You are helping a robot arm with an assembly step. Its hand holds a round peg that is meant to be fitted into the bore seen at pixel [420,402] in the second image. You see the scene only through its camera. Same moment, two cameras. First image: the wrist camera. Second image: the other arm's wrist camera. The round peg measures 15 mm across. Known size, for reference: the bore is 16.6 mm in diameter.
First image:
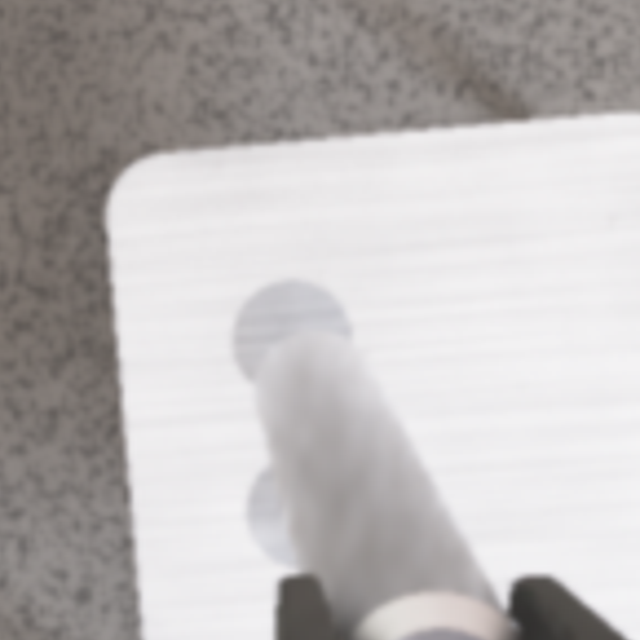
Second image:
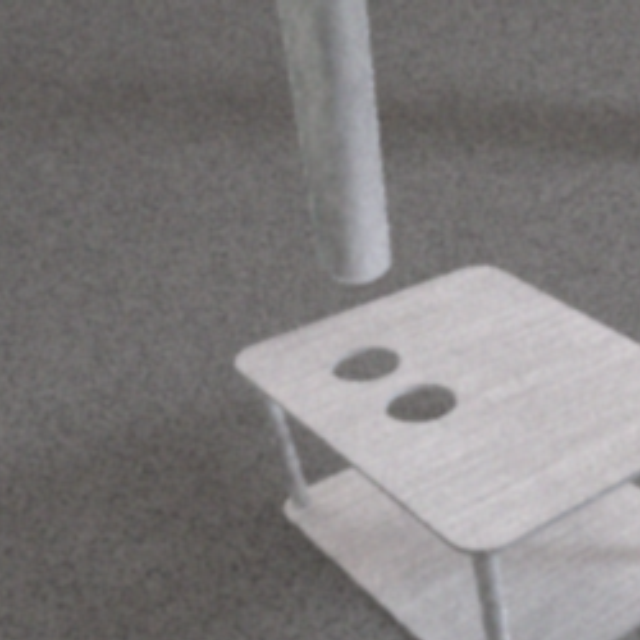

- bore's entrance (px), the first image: [306, 511]
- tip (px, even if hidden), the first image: [313, 387]
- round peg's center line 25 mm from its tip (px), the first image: [334, 440]
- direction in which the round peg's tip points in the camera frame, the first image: [0.00, -0.22, 0.98]
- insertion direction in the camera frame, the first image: [0.03, -0.06, 1.00]
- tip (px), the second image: [356, 269]
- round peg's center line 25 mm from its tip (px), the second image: [341, 156]
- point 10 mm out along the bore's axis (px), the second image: [413, 363]
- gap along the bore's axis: 25 mm
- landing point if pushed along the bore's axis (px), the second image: [378, 369]
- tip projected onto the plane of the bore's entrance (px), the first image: [300, 372]
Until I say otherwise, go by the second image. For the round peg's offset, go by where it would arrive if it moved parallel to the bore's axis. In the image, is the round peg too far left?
Yes
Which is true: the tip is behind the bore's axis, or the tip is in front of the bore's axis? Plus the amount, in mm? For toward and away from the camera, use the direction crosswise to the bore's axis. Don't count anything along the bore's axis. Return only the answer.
behind, 17 mm
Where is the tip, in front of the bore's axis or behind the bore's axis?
behind
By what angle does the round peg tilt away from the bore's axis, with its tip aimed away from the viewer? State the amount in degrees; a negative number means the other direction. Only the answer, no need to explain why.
8
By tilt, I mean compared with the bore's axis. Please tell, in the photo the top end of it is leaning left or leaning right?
right
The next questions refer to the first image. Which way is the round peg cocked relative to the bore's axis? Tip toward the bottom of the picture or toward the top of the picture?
up
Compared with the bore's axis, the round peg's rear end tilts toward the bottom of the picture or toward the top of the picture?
down
